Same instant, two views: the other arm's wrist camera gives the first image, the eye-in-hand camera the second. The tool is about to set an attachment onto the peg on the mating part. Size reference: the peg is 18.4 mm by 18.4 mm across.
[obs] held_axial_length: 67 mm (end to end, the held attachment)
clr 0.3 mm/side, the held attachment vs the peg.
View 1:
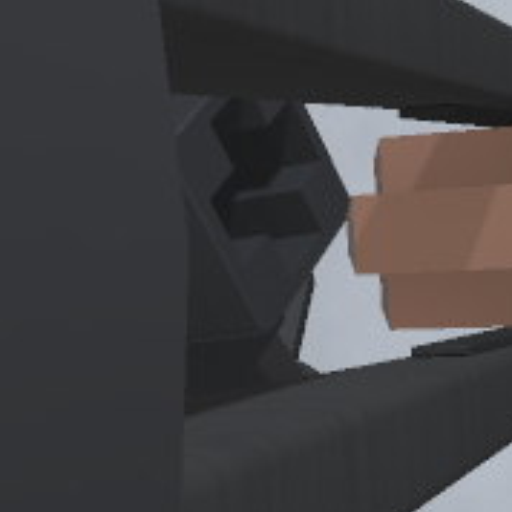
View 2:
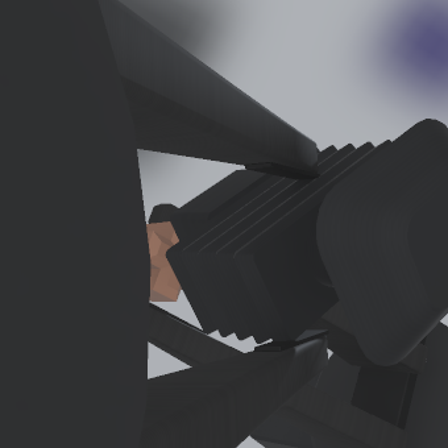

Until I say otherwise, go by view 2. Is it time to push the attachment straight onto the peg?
No. Tilt the attachment's tail end 4 deg up in the image and 2 deg away from the camera, pivoting on its leading end. Roll it 34 deg counterclockwise, as seen from its tail end. Move the attachment 5.5 mm down in the image and 2.8 mm towards the camera. Then push it straight on.
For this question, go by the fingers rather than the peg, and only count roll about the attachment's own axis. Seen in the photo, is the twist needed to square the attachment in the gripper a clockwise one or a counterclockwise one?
It's a clockwise twist.
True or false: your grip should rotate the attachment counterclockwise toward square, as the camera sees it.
False
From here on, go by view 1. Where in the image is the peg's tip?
(386, 233)
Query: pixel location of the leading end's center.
(268, 179)
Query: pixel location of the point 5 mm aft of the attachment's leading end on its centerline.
(228, 186)
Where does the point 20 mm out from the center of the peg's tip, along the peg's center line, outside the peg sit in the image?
(220, 243)
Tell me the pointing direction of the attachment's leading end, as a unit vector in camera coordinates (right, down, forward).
[0.88, -0.16, -0.44]
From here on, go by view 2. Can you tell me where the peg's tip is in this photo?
(182, 260)
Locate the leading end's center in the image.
(224, 234)
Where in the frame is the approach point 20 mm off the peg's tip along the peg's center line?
(234, 257)
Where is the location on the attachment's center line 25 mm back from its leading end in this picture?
(295, 236)
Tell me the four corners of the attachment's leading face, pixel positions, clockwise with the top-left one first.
(166, 216), (239, 167), (277, 250), (209, 303)
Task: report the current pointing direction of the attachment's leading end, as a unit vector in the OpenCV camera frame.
[-0.66, -0.01, 0.75]
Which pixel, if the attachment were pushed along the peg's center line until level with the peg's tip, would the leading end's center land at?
(190, 237)
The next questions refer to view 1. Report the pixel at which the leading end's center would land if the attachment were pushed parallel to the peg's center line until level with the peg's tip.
(384, 170)
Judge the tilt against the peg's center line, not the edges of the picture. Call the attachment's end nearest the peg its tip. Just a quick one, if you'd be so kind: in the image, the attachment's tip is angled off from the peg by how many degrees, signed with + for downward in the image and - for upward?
-5°
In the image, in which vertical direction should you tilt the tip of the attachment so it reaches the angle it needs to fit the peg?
Down
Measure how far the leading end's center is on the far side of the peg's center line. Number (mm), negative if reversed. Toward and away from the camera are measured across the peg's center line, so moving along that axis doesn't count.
0.2
